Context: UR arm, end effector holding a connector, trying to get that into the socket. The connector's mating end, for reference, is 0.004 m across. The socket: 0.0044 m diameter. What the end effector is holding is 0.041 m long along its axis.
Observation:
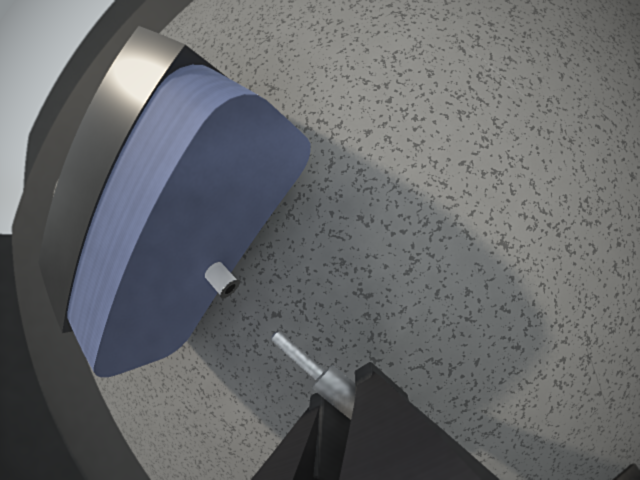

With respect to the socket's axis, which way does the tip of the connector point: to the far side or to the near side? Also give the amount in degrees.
far side, 0.4 degrees
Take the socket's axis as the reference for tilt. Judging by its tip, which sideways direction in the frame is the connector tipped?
Left
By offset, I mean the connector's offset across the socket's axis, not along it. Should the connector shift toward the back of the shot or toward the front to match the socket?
Toward the back
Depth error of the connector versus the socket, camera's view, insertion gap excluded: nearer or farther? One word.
nearer
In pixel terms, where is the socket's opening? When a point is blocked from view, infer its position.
(230, 289)
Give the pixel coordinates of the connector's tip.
(274, 334)
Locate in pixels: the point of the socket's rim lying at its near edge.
(228, 287)
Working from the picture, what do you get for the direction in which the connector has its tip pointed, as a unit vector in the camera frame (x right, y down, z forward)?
[-0.75, -0.61, 0.25]
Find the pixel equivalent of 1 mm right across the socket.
3.1
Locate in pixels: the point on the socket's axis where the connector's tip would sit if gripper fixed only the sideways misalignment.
(274, 336)
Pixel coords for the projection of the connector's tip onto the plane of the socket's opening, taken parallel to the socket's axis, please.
(228, 285)
